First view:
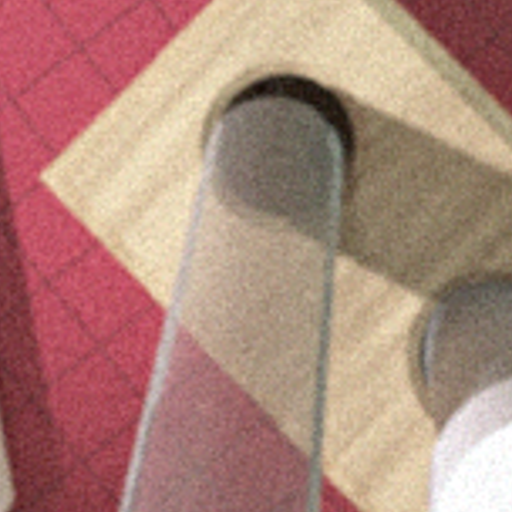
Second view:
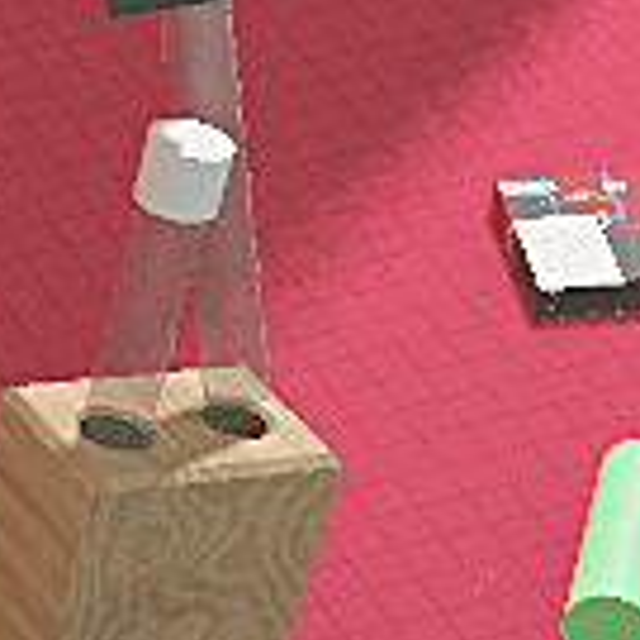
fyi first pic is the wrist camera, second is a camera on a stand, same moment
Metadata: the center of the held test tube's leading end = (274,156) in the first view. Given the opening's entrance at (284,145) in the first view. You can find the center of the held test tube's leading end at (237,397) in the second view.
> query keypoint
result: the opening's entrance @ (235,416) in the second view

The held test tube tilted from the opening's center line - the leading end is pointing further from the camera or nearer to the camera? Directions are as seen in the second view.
Nearer
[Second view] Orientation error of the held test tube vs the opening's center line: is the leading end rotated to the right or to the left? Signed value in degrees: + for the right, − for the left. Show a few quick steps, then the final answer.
Leading end at (237,397)
50 mm back along its center line: (207,127)
If it were straight, that would be at (311,143)
The difference has a component of 104.4 px to the left
At about 5.83 px/mm, that's 104.4 / 5.83 = 17.9 mm
Its rear end leans asin(17.9 / 50) = 21° that way, so its leading end points to the right
=> 21
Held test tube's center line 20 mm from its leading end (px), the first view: (257,271)
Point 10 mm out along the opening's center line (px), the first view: (279,154)
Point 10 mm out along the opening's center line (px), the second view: (250,367)
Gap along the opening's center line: 3.3 mm
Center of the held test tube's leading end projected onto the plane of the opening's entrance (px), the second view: (233,413)
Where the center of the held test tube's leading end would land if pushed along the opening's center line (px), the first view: (276,153)
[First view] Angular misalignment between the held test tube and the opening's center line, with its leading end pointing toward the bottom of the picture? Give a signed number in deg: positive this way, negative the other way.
-21
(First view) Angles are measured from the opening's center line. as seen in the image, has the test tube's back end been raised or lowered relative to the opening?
it's been lowered.
